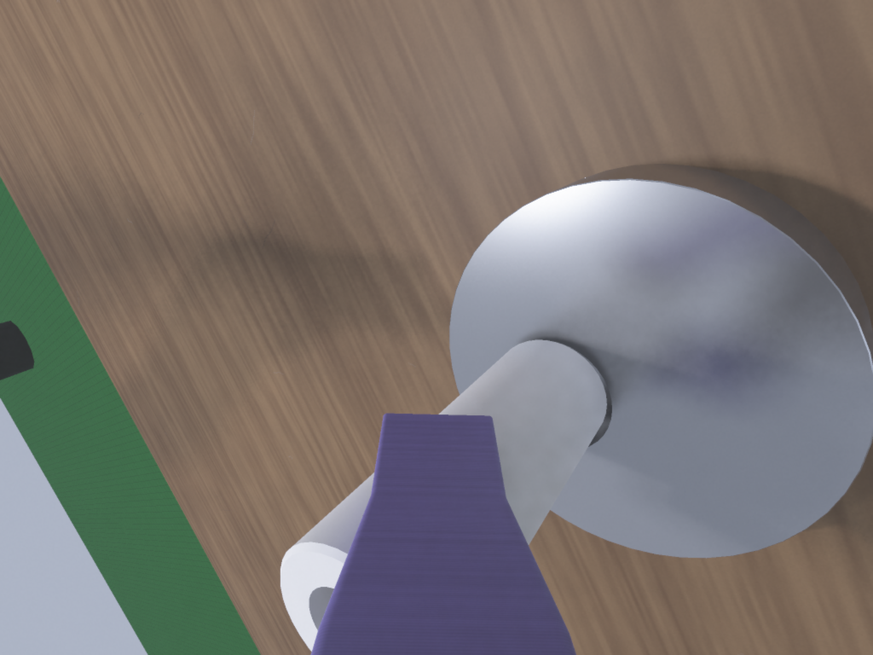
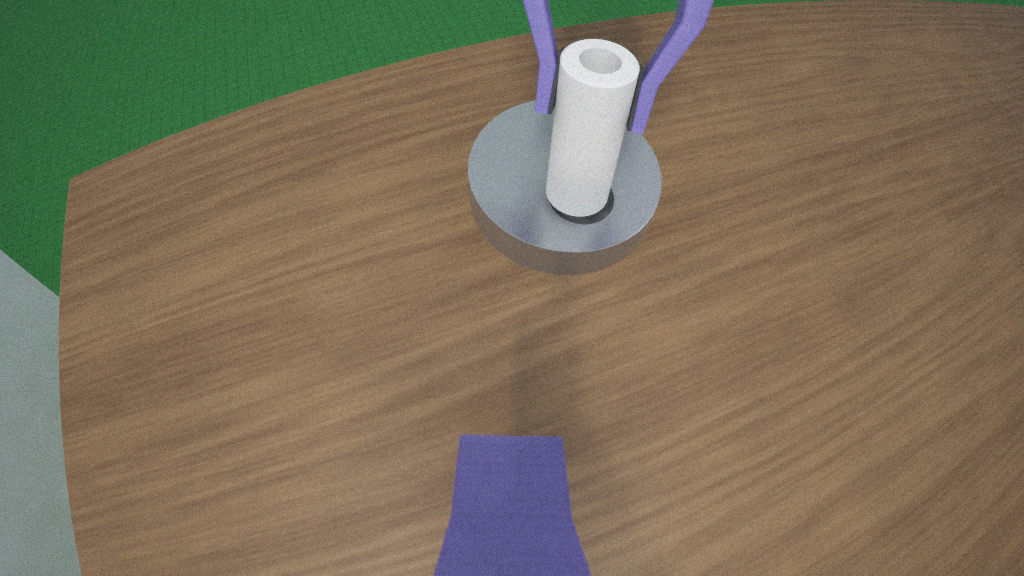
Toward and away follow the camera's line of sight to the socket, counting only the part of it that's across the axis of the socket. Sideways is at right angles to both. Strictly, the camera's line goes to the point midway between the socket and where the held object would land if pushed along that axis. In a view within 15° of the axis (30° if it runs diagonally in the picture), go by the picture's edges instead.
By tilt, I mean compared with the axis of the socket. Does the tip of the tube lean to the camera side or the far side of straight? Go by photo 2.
It leans to the camera side, by 3°.
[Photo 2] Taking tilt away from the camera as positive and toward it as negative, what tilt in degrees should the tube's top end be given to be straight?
-3°
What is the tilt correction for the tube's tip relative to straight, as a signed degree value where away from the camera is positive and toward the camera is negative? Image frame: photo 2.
+3°
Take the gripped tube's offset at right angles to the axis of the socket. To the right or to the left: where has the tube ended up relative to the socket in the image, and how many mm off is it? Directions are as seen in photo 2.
To the left, 3 mm
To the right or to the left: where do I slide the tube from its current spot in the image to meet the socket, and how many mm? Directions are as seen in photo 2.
To the right, 3 mm
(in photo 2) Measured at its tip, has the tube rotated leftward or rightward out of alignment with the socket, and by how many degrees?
Rightward, 2°
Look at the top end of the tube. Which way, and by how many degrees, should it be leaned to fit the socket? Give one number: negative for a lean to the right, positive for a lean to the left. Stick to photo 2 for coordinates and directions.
-2°
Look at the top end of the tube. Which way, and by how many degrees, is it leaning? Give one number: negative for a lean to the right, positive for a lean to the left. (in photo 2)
+2°
